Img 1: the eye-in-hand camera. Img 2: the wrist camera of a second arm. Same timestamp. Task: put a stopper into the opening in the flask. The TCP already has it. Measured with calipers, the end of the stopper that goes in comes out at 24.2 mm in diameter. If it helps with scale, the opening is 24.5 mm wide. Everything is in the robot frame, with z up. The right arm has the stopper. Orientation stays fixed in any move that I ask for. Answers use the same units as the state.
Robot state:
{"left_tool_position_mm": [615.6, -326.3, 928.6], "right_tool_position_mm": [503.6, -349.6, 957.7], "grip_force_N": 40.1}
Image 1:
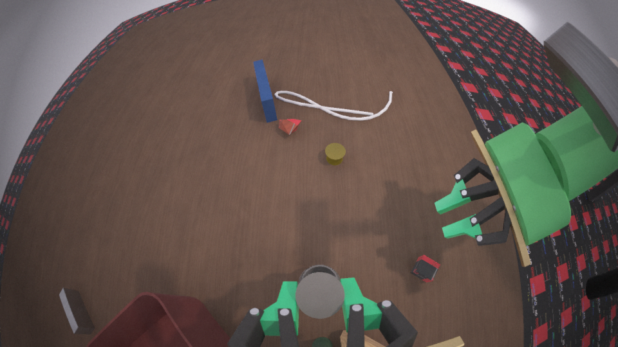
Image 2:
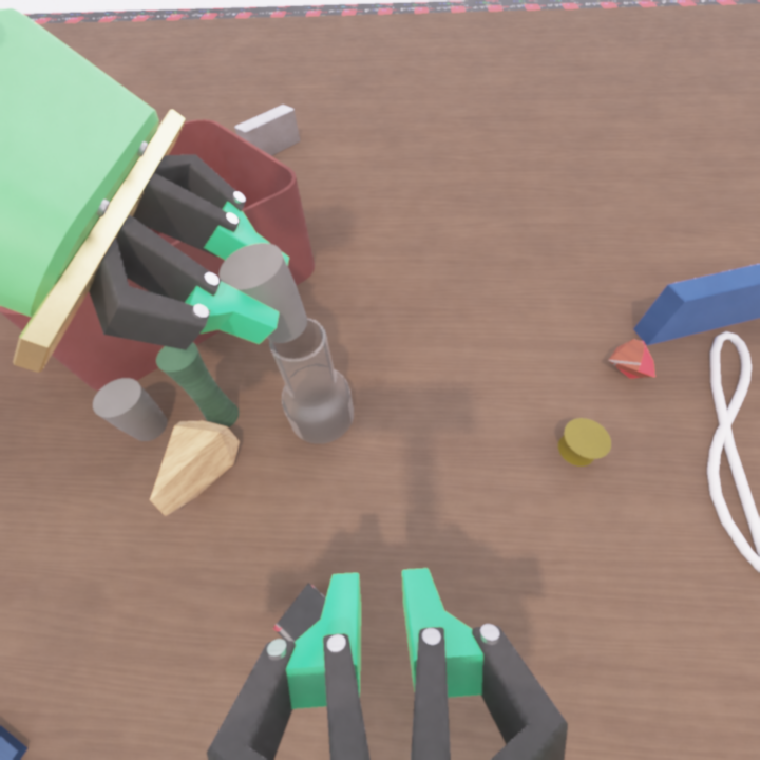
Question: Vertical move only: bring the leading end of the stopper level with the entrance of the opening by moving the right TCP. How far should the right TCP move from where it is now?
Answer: [0.0, 0.0, -7.6]
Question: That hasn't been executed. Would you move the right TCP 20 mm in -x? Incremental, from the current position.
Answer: [-20.0, 0.0, 0.0]
